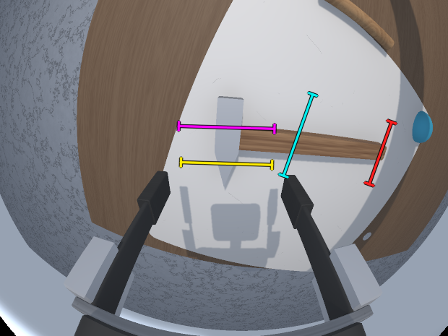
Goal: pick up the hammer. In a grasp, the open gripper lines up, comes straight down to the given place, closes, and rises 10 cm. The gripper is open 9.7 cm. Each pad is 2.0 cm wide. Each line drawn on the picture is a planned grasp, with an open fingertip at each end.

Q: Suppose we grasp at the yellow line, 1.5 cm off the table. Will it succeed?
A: Yes
